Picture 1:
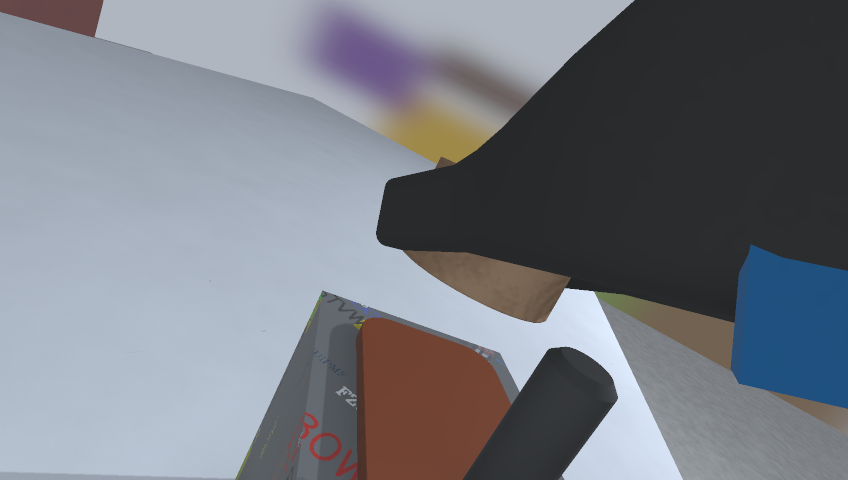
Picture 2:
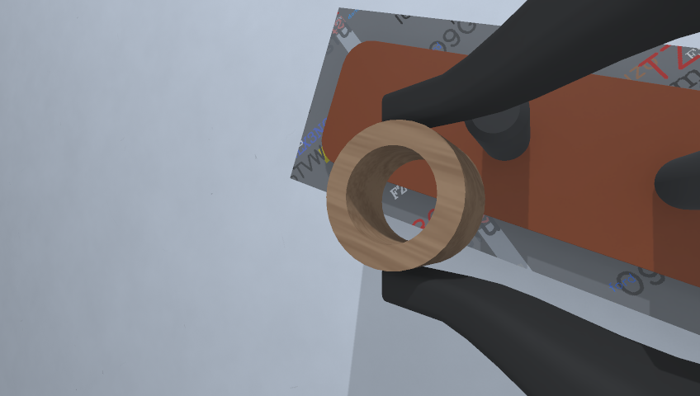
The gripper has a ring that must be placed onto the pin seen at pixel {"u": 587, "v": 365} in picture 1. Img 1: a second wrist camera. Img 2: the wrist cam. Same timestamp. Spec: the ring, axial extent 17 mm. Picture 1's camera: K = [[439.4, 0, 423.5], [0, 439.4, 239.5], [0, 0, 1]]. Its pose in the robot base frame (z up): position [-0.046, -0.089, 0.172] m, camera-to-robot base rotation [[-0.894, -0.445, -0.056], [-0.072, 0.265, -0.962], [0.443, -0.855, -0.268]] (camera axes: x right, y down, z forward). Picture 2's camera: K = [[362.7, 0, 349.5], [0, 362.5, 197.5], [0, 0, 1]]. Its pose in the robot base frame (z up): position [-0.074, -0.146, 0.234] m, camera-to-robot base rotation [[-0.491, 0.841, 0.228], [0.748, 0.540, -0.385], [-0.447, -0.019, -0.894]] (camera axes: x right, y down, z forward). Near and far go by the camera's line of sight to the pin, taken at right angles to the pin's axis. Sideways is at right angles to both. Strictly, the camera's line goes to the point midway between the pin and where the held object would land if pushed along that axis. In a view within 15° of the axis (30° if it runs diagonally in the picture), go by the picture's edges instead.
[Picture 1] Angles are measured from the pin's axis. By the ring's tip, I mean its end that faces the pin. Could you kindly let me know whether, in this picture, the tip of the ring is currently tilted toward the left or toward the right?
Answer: The tip is tilted toward the right.

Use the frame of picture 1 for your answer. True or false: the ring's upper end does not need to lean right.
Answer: false

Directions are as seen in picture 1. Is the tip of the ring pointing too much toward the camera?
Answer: Yes

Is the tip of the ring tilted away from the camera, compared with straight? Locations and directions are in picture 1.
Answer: No
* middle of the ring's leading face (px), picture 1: (471,277)
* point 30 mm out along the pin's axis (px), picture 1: (683,227)
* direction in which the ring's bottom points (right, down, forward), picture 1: [-0.45, 0.88, 0.16]
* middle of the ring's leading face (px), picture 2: (419,200)
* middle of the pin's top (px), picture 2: (494,110)
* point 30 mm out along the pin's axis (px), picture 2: (477,66)
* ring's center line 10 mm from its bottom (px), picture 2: (402,197)
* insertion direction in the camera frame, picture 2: [0.45, 0.02, 0.89]
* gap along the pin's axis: 4.5 mm
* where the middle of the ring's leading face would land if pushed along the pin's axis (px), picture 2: (424,200)
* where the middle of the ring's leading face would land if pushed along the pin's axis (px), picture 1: (460,297)

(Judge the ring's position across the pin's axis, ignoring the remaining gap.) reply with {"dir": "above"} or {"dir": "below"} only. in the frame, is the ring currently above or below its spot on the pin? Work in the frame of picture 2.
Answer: {"dir": "below"}

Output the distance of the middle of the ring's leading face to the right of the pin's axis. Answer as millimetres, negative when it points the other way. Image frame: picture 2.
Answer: -16.8
